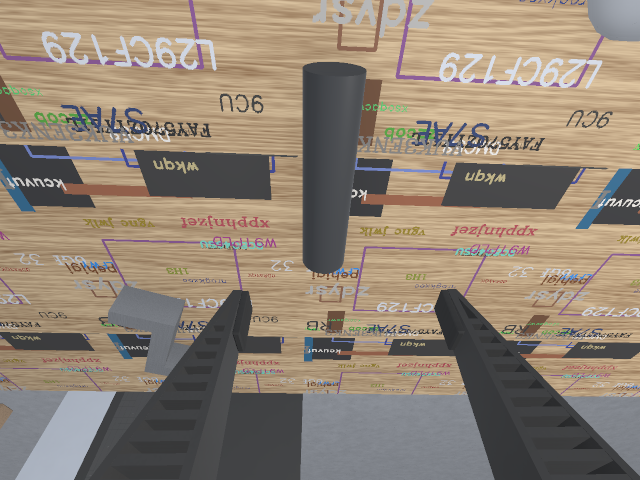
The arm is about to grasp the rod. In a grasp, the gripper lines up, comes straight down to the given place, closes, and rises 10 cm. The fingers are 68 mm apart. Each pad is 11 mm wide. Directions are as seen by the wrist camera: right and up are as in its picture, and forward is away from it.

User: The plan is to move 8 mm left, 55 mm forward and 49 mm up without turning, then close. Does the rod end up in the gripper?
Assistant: Yes

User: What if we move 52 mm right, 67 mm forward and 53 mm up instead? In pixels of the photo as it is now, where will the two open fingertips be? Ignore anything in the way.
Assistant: (366, 186) and (482, 186)

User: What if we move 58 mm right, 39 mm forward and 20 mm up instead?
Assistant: (386, 244) and (524, 243)

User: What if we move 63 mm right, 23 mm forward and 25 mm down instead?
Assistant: (405, 347) and (559, 346)

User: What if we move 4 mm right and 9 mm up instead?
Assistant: (262, 275) and (448, 274)
